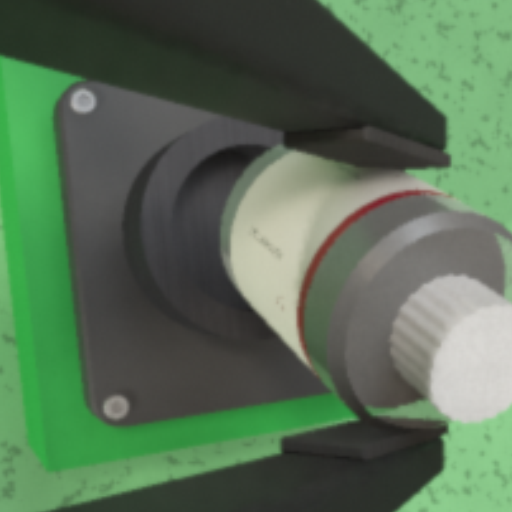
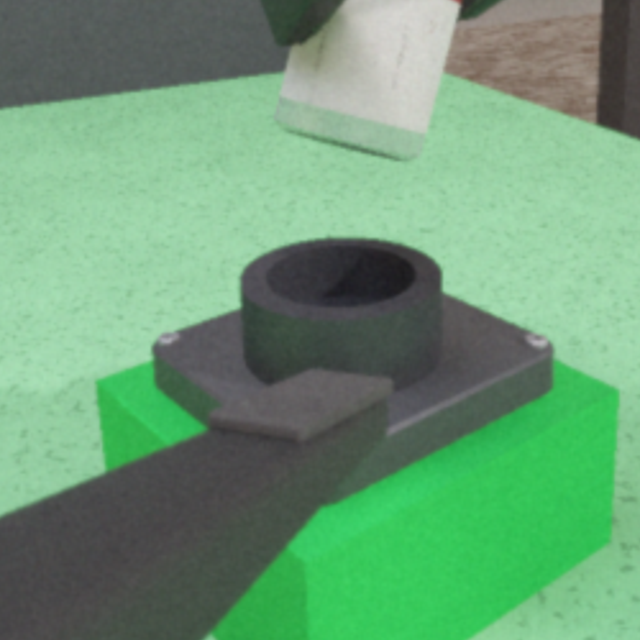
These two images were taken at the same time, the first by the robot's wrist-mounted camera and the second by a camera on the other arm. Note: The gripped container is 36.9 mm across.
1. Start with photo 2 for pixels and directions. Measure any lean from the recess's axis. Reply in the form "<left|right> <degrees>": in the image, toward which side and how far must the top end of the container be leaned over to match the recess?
left 16

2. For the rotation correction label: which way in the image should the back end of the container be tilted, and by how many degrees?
Left, 16°

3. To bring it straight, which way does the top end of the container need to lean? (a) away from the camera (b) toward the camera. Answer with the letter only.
b

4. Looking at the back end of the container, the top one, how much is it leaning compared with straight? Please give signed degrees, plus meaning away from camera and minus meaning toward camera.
+14°

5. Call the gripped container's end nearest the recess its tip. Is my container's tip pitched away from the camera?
No.

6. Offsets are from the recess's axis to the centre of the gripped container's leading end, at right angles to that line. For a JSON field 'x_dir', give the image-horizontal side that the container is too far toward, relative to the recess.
right

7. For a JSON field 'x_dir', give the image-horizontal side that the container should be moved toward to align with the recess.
left
